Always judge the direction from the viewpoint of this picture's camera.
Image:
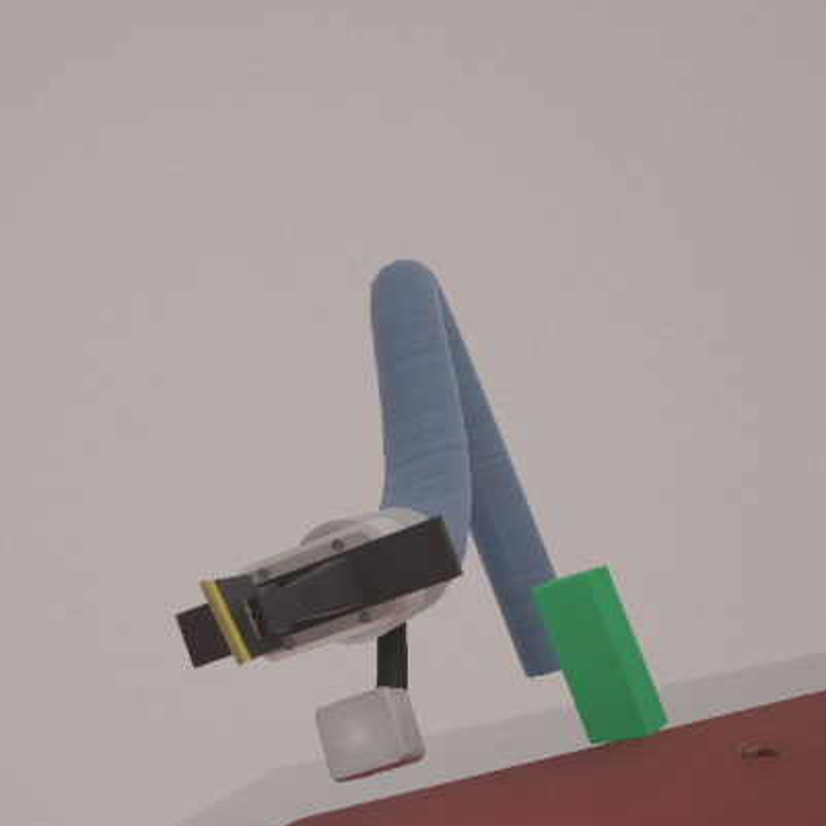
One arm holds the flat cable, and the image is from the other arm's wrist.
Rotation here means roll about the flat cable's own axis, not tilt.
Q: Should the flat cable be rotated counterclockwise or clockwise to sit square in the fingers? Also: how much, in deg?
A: 7.2 degrees clockwise
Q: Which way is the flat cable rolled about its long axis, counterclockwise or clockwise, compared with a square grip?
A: counterclockwise
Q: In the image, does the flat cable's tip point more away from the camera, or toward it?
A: toward
